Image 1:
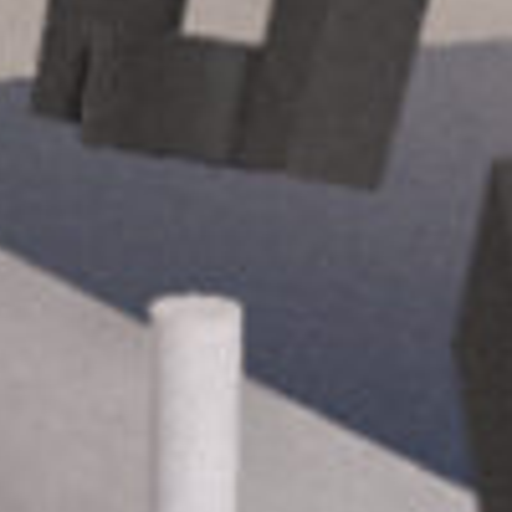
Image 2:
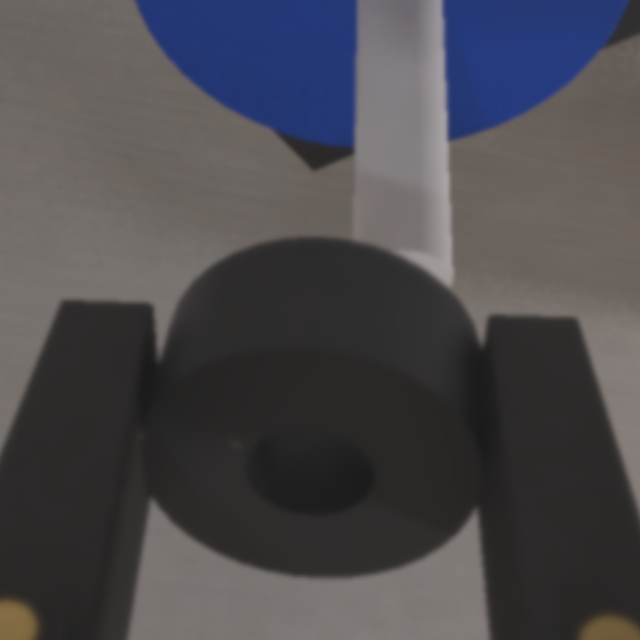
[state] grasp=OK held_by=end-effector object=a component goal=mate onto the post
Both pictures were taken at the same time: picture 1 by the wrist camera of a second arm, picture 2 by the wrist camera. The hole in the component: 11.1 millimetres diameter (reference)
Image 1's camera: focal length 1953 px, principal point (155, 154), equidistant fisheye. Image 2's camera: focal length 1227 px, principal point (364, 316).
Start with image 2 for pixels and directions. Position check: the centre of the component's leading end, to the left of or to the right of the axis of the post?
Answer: left
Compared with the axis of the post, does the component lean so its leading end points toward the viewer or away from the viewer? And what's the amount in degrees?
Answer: away, 14°
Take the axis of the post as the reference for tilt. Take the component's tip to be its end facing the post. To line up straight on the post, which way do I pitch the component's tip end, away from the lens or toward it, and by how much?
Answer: Toward the lens, 14°
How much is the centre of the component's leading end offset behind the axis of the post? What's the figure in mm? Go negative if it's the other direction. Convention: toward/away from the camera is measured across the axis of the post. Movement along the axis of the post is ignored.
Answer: -8
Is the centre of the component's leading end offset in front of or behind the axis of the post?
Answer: in front
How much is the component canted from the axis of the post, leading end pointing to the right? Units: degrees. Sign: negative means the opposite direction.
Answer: 3
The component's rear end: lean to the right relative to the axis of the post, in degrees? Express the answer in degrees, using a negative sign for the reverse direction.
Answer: -3
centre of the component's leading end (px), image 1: (199, 163)
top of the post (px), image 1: (195, 308)
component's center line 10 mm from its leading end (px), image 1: (211, 80)
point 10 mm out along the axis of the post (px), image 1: (196, 224)
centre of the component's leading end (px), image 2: (324, 358)
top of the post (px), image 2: (402, 280)
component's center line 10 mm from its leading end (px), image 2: (314, 437)
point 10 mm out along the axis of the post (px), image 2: (403, 360)
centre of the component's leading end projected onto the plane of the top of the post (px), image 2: (328, 234)
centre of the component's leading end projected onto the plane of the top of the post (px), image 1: (197, 282)
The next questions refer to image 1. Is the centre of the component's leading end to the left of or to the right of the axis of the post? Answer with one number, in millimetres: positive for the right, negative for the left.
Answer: 0
